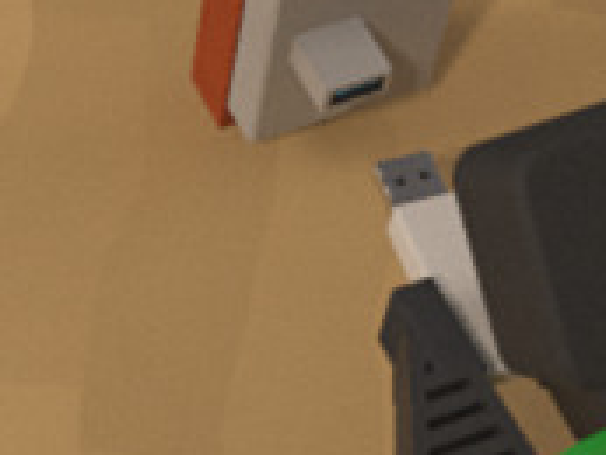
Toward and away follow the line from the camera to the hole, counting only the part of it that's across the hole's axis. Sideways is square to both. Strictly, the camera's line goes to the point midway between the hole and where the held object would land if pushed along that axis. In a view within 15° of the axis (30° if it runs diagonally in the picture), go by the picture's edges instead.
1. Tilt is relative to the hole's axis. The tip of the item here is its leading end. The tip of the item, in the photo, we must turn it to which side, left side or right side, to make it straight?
left

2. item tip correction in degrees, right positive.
-6

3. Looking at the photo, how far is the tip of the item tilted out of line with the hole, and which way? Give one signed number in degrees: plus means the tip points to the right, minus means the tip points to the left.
6°
